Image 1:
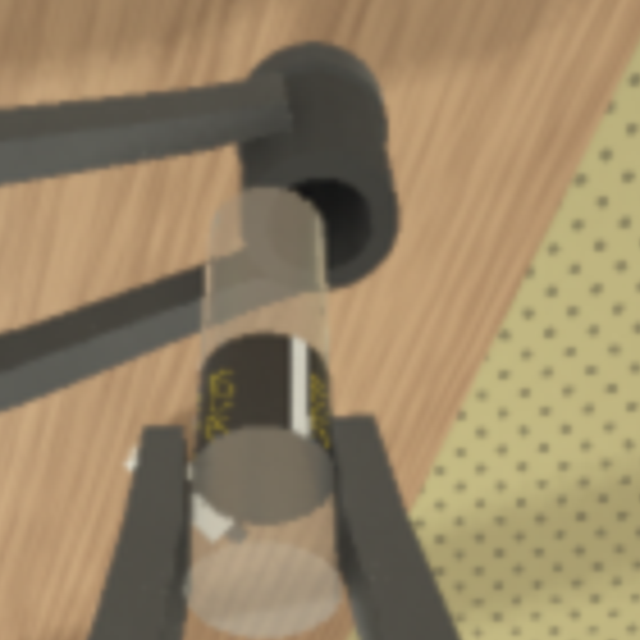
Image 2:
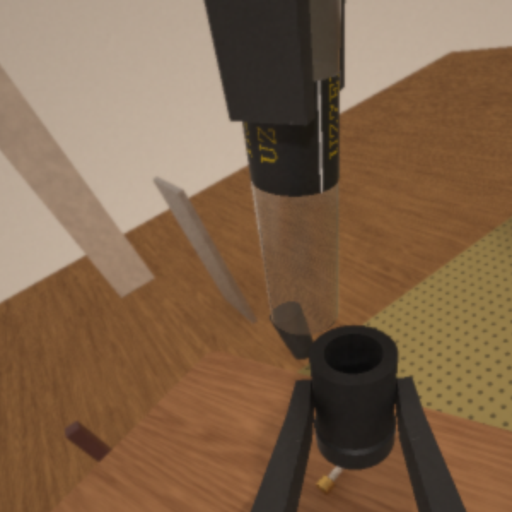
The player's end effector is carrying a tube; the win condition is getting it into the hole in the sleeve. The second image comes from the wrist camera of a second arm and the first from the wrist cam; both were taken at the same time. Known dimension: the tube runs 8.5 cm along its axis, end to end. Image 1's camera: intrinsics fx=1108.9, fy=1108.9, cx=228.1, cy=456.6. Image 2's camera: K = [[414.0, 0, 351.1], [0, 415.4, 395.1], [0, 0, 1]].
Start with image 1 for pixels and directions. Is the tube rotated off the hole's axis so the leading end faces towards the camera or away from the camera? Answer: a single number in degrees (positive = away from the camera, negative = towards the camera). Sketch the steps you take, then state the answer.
If it were straight, the tube would be seen about 31° from end-on
It's seen about 34° from end-on
Its tail end leans 34 - 31 = 3° away from the camera, so its leading end points towards the camera
Answer: -3
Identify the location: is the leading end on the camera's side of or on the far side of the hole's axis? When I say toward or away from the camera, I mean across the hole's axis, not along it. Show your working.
Image 1: leading end at (266, 233), hole at (320, 225)
Image 2: leading end at (305, 315), hole at (353, 352)
Let g be the gap along the axis, d the offset away from image 1's camera, and s the offset to the right in image 1
s ≈ -10.9 mm
In image 1 it looks 0.3 mm out along the axis: 0.51 g + 0.86 d + 0.04 s = 0.3
In image 2 it looks 12.5 mm out along the axis: 0.75 g - 0.11 d + 0.66 s = 12.5
Solving: g = 24.3 mm, d = -13.5 mm
Answer: Camera's side
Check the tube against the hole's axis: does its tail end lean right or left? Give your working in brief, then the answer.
Leading end at (266, 233)
50 mm back along its center line: (264, 415)
If it were straight, that would be at (271, 401)
The difference has a component of 8.5 px left
At about 6.35 px/mm, that's 8.5 / 6.35 = 1.3 mm
Its tail end leans asin(1.3 / 50) = 1° that way, so its leading end points right
Answer: Left
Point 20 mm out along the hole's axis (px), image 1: (325, 277)
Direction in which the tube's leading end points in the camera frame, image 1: [0.03, -0.72, 0.70]
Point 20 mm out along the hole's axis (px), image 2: (352, 309)
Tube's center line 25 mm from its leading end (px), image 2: (299, 243)
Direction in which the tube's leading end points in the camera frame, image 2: [-0.03, 0.65, 0.76]
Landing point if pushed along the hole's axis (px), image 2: (311, 369)
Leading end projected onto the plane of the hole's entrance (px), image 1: (264, 171)
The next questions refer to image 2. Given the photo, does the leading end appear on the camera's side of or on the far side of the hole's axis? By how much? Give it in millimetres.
7.6 mm to the camera's side
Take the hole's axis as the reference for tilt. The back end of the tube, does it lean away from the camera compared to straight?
No
